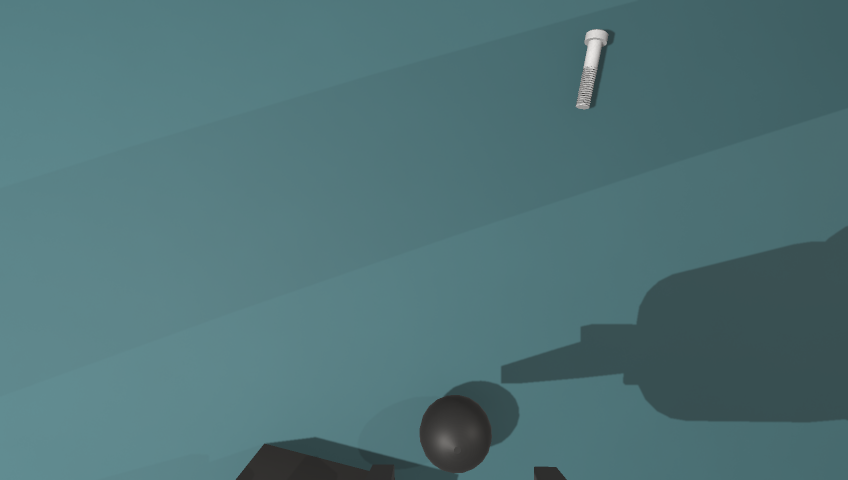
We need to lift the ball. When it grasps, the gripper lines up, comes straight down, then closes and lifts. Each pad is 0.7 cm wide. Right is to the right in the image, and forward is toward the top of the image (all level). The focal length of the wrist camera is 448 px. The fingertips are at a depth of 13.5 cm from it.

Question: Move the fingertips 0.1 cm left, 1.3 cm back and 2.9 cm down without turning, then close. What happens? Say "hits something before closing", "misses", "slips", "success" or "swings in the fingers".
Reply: misses
